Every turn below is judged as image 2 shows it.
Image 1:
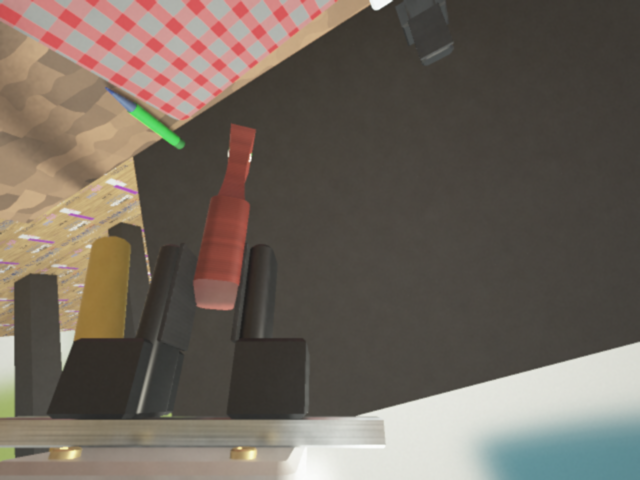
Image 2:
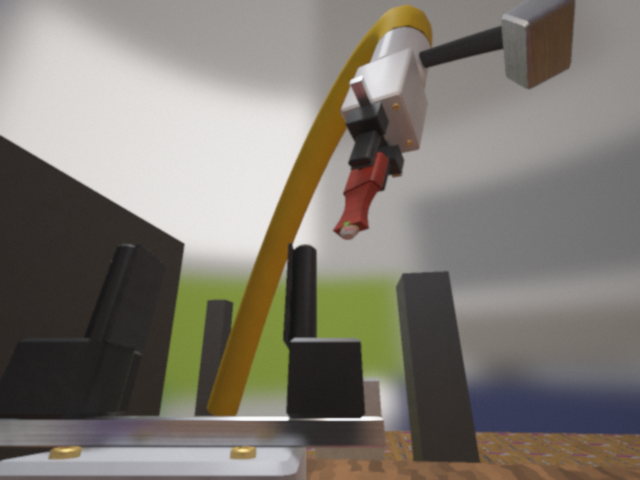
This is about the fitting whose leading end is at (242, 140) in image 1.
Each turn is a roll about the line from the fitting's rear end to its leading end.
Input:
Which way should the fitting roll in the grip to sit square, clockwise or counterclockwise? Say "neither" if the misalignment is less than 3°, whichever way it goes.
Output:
clockwise
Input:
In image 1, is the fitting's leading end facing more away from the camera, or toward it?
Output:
away
